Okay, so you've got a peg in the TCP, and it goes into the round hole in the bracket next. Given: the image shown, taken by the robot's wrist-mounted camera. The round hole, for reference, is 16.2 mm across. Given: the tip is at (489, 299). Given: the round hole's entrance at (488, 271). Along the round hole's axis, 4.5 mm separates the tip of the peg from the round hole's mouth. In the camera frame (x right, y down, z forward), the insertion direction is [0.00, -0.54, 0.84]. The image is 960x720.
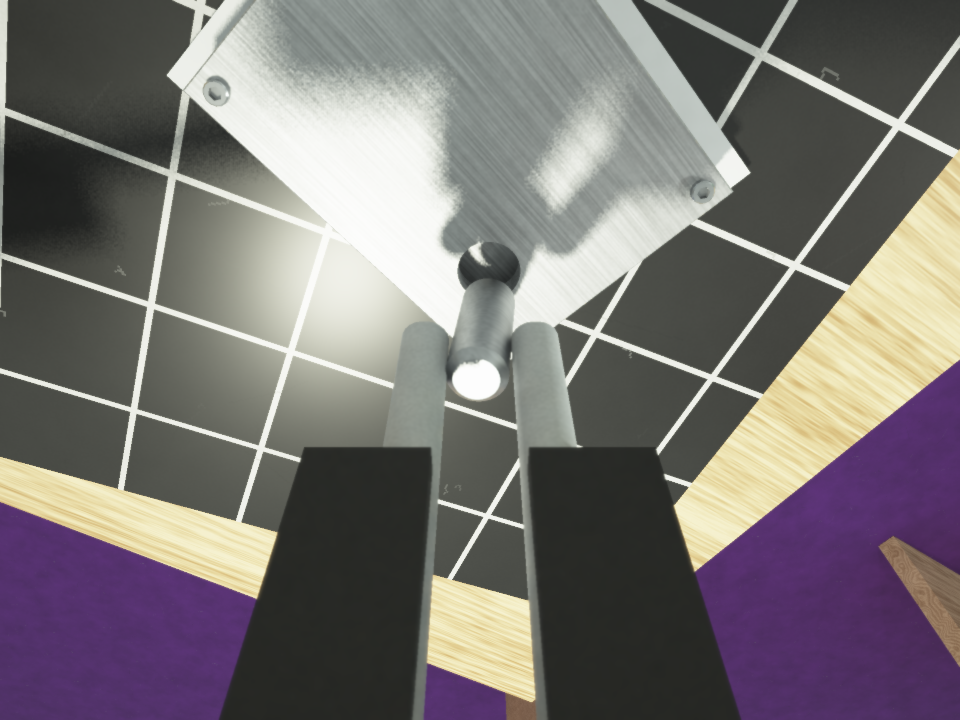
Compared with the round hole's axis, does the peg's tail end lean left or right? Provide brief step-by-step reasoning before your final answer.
Tip at (489, 299)
30 mm back along its center line: (479, 358)
If it were straight, that would be at (491, 363)
The difference has a component of 11.7 px left
At about 4.66 px/mm, that's 11.7 / 4.66 = 2.5 mm
Its tail end leans asin(2.5 / 30) = 5° that way, so its tip points right
Final answer: Left

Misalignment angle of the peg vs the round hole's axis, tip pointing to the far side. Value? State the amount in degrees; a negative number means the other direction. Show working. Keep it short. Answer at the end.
Tip at (489, 299)
30 mm back along its center line: (479, 358)
If it were straight, that would be at (491, 363)
The difference has a component of 4.5 px to the near side
At about 3.93 px/mm, that's 4.5 / 3.93 = 1.1 mm
Its tail end leans asin(1.1 / 30) = 2° that way, so its tip points to the far side
Final answer: 2

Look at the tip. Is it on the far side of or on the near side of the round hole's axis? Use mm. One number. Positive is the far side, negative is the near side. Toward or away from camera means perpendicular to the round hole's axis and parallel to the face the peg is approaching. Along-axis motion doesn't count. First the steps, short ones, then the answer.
Tip at (489, 299), round hole at (488, 271)
Gap along the axis ≈ 4.5 mm
Pushed straight in, it lands at (488, 291)
Its miss has a component of 19.9 px to the far side
Scale that way ≈ 3.53 px/mm
Offset = 19.9 / 3.53 = 5.6 mm
Final answer: 5.6
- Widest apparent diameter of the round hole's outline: 63 px
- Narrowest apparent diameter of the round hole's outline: 58 px
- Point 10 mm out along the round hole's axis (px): (489, 289)
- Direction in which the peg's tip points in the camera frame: [0.08, -0.50, 0.86]
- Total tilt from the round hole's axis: 5°
